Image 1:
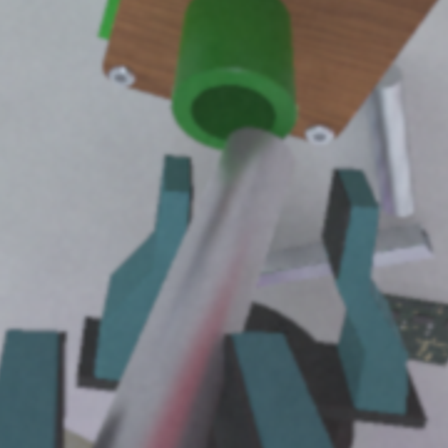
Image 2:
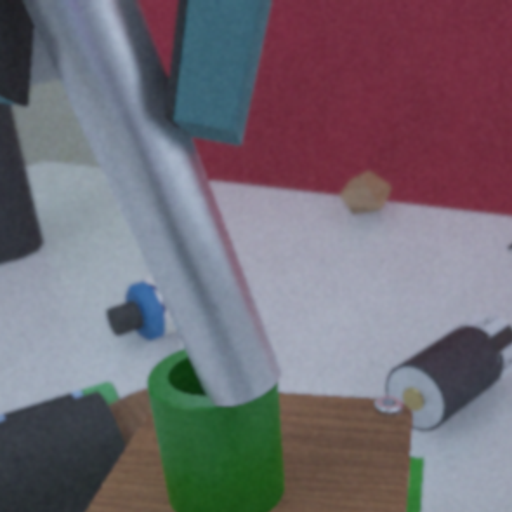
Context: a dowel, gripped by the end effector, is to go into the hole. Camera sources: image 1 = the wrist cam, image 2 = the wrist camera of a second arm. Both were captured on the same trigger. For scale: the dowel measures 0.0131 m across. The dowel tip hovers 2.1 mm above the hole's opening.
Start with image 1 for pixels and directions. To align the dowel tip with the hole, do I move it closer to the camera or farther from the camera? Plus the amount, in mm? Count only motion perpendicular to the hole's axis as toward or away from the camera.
closer, 8.3 mm

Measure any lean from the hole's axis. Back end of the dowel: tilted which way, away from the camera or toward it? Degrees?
Toward the camera, 3°

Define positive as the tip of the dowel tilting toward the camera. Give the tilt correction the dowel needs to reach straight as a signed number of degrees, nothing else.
3

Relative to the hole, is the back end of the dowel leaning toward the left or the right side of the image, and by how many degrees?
Toward the left side, 16 degrees

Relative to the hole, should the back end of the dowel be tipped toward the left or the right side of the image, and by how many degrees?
Toward the right side, 16 degrees
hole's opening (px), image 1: (232, 114)
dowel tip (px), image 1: (260, 153)
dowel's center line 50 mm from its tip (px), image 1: (158, 421)
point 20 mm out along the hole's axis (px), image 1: (228, 206)
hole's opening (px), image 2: (211, 372)
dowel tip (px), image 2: (244, 382)
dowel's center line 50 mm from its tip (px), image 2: (107, 61)
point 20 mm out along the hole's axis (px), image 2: (198, 263)
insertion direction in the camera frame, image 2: [0.07, 0.82, 0.57]
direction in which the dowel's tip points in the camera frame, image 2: [0.33, 0.78, 0.53]
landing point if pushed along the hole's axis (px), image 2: (245, 393)
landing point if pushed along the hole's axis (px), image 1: (260, 145)

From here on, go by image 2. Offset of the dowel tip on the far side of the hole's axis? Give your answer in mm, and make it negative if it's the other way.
-8.2

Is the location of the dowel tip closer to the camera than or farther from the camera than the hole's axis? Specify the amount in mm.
closer, 8.2 mm
